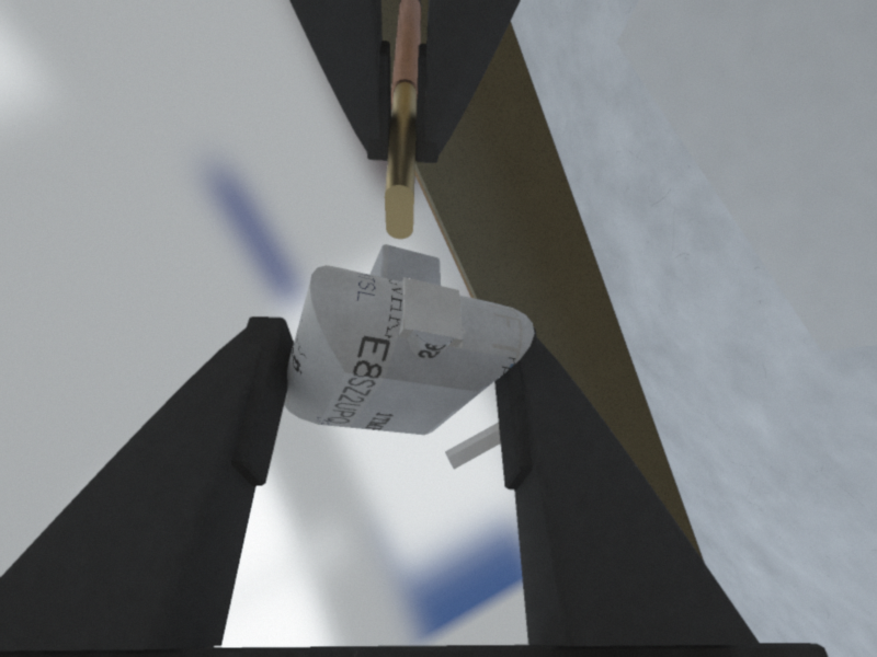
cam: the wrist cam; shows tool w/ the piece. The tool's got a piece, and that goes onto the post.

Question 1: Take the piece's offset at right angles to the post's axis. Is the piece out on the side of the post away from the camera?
No

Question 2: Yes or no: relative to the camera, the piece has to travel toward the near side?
No

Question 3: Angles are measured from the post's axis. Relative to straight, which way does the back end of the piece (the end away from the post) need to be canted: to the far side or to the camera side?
Camera side

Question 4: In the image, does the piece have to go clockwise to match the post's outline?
No.

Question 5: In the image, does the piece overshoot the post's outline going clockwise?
Yes.

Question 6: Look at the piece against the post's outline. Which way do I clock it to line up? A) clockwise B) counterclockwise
B

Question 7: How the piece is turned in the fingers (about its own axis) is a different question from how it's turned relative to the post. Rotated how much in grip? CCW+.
-18.9°

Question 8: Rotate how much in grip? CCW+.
+18.9°

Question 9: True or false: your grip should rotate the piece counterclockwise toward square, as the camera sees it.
True
